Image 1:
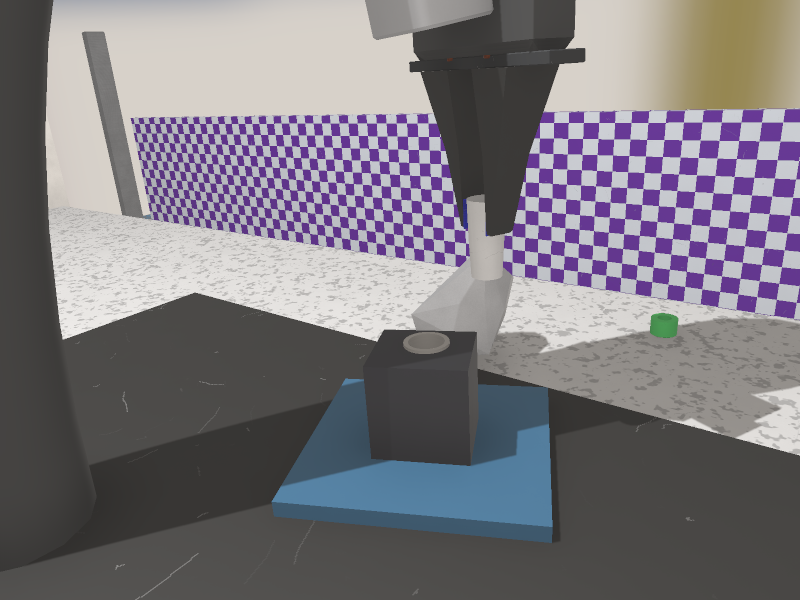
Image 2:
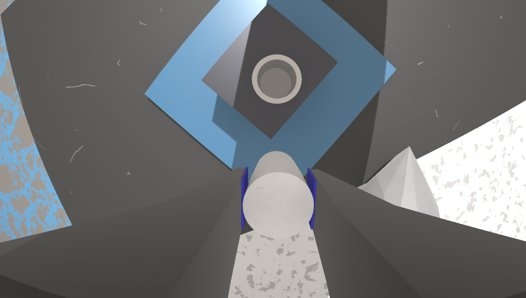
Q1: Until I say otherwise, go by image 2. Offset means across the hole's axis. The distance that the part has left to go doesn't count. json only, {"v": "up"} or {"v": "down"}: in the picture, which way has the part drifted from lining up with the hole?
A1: {"v": "down"}

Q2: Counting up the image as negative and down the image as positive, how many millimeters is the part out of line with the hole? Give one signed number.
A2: +42.6 mm

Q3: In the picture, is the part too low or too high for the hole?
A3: It's too low in the picture.
